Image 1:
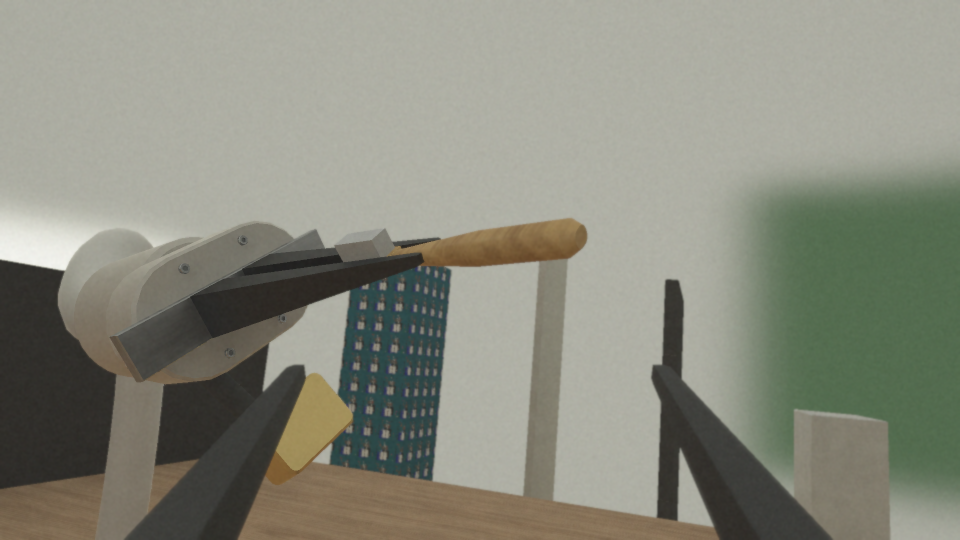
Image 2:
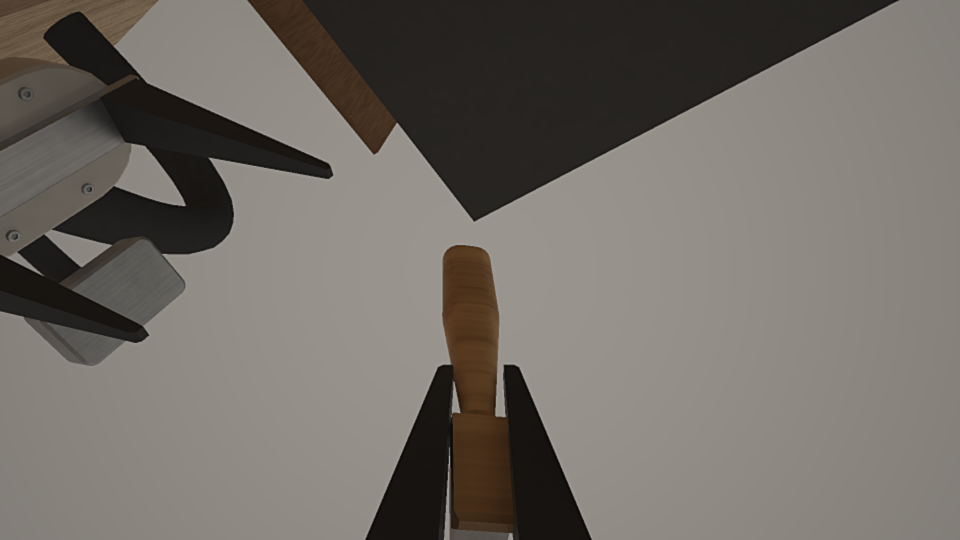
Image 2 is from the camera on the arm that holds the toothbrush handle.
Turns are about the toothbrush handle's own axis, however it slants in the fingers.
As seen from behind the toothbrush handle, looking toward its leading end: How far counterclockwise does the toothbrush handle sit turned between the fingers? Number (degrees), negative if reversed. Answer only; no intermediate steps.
-8.8
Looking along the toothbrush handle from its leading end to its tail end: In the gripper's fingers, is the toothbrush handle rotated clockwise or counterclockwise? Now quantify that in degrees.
Counterclockwise, 8.8°
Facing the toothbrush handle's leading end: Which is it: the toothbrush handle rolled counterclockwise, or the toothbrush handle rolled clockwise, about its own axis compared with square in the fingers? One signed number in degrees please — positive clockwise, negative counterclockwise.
-8.8
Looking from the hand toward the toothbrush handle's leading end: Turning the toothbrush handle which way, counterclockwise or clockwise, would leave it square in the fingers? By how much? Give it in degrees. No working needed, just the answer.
Counterclockwise, 8.8°
